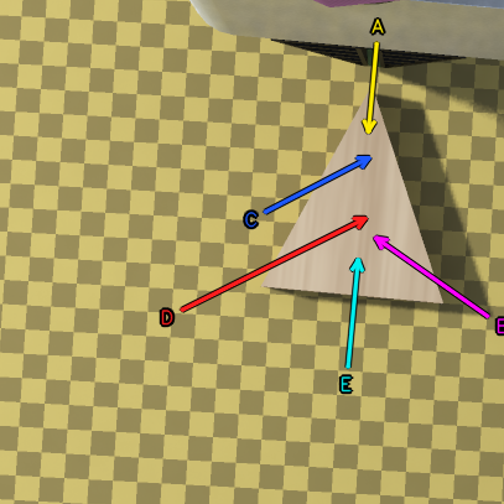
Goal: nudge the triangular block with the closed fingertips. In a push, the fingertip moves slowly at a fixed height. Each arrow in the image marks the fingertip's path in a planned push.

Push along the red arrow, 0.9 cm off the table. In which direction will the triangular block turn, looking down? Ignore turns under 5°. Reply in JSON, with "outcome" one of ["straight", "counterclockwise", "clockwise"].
{"outcome": "counterclockwise"}
